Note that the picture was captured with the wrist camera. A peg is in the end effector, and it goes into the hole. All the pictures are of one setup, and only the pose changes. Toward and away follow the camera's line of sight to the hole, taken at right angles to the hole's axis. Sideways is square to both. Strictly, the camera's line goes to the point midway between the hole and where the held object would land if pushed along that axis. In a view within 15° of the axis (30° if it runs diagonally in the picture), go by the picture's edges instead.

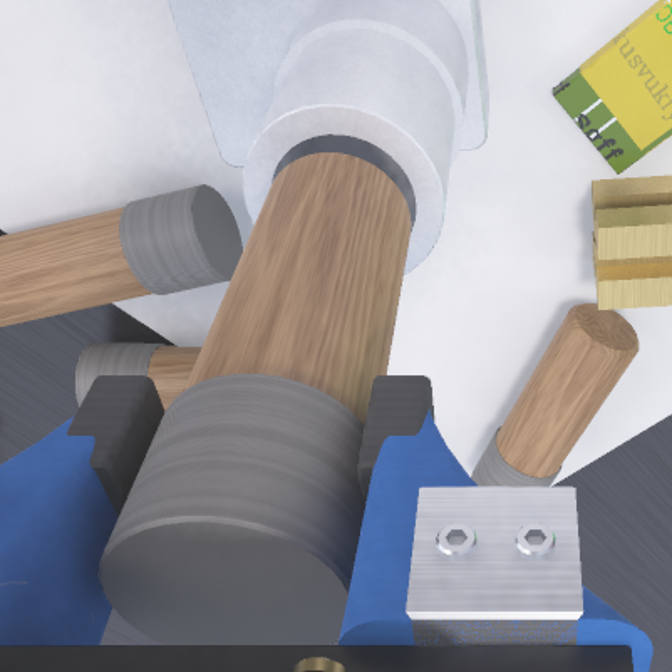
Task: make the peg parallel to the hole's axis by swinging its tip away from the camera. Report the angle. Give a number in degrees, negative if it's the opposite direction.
0.0
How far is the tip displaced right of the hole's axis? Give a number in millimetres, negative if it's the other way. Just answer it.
0
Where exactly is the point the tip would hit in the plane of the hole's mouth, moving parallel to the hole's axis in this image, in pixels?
[344, 203]

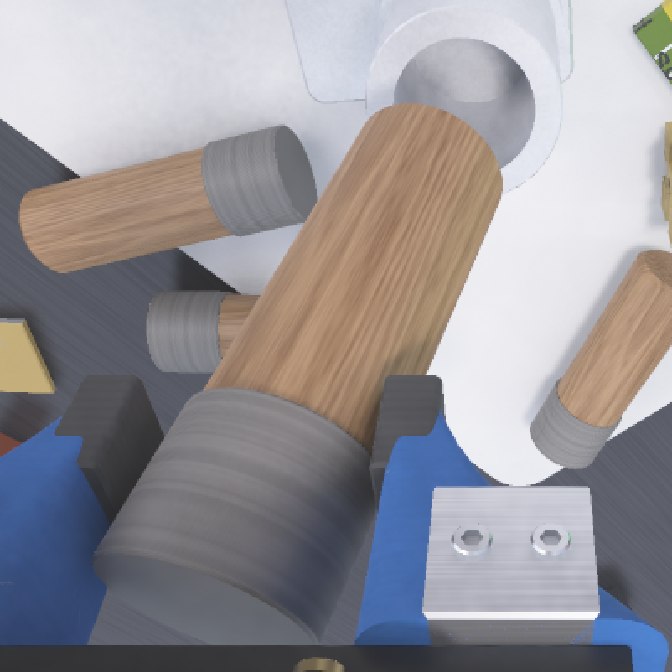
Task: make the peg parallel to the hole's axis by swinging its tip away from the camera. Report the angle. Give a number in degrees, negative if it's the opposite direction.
14.1
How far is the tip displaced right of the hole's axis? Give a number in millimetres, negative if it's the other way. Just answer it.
-5
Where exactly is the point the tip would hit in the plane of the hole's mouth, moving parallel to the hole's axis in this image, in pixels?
[440, 112]

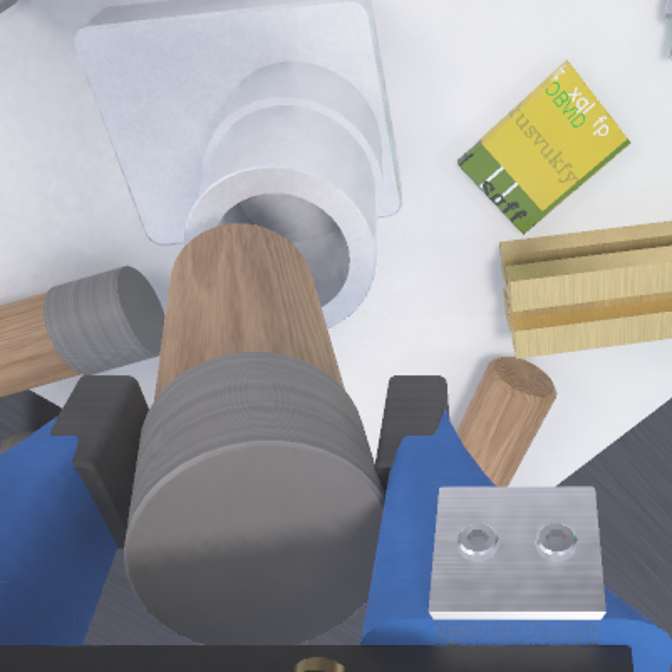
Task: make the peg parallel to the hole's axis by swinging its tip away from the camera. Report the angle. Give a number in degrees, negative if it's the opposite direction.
-10.2
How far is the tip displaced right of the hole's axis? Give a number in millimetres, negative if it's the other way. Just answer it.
-6
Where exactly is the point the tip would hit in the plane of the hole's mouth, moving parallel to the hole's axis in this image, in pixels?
[250, 260]

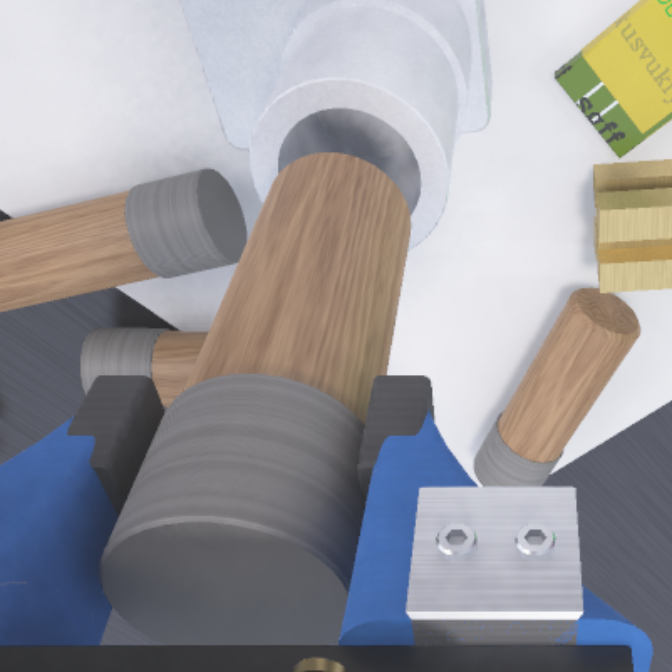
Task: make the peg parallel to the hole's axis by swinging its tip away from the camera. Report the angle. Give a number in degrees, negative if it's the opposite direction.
0.0
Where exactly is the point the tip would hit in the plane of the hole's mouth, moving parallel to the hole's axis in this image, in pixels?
[348, 190]

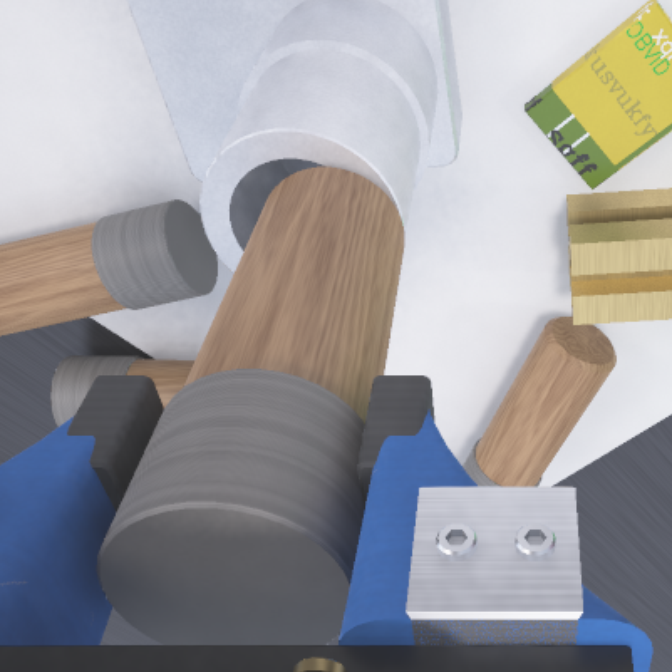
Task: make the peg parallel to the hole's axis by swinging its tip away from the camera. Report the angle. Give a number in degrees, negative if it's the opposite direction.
-3.2
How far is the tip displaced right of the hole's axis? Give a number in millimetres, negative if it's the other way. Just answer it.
6
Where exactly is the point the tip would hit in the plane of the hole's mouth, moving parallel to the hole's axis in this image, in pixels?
[336, 227]

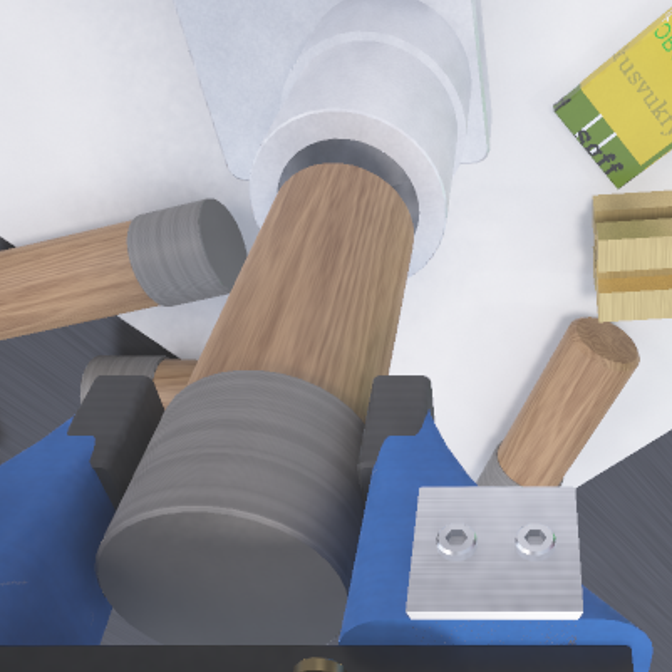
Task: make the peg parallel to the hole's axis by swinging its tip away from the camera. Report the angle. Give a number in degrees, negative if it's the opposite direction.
-0.1
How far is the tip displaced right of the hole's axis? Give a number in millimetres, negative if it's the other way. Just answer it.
0
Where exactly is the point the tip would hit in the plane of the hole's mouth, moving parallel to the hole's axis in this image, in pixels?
[350, 209]
